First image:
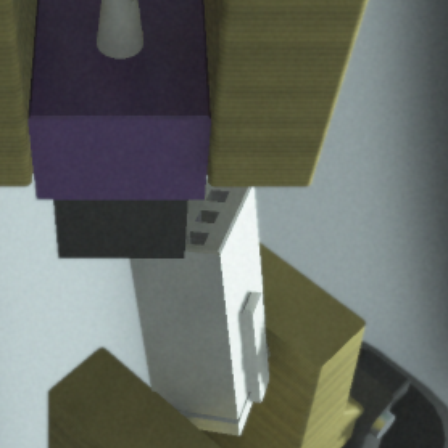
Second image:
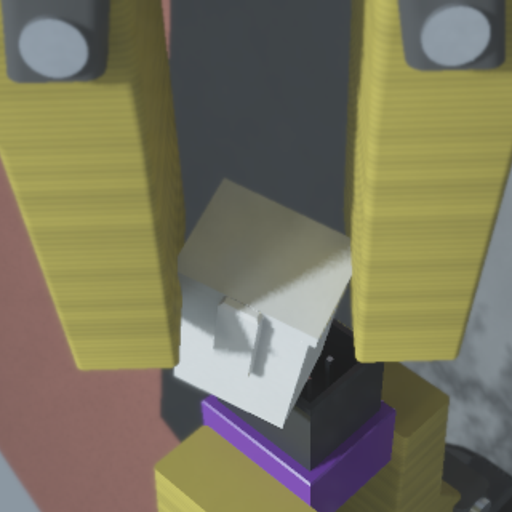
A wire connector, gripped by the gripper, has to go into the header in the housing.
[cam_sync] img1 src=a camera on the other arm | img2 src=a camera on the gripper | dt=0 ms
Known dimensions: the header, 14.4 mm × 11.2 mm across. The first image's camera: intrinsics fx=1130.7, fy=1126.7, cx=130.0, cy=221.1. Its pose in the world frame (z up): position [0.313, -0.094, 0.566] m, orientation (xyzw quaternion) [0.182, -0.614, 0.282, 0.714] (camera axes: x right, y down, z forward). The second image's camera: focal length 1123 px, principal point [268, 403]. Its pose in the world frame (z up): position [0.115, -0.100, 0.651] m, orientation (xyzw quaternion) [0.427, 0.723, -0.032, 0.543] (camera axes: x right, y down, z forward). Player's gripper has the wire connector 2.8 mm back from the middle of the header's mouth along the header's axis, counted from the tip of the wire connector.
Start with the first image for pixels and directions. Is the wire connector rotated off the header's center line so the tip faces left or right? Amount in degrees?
Left, 8 degrees
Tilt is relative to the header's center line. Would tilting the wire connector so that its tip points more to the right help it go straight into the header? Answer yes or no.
yes
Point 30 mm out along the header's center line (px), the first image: [123, 341]
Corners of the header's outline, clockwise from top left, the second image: [225, 340], [286, 293], [371, 350], [310, 403]
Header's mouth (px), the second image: [297, 345]
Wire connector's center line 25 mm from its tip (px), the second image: [267, 268]
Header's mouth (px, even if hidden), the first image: [121, 199]
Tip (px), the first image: [191, 211]
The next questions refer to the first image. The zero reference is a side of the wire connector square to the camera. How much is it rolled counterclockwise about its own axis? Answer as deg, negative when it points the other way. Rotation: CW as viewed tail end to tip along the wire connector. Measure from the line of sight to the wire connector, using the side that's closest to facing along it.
21
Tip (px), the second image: [248, 365]
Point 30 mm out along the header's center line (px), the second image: [296, 156]
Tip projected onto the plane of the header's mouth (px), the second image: [249, 380]
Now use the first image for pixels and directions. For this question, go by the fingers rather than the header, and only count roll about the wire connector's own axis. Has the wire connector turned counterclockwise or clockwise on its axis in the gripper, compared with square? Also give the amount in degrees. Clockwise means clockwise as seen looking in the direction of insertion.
Clockwise, 27 degrees
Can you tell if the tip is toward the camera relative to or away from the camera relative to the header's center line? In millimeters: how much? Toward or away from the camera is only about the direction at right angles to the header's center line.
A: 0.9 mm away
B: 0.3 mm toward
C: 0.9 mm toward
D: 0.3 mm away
A
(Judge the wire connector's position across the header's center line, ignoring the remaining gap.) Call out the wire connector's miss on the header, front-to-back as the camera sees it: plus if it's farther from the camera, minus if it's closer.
+0.9 mm
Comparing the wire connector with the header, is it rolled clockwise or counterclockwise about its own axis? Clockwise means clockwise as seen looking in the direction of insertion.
Counterclockwise
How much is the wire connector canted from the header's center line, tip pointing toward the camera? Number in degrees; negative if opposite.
-17
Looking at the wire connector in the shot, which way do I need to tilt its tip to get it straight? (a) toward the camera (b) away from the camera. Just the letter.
a
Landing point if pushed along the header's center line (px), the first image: [192, 195]
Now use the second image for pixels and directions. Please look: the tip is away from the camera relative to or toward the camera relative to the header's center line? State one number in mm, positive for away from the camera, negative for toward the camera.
-5.2
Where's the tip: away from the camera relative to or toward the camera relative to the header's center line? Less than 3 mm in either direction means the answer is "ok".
Toward
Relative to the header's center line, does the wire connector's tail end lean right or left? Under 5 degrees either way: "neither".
Right
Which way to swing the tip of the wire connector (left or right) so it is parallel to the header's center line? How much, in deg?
Right, 6 degrees
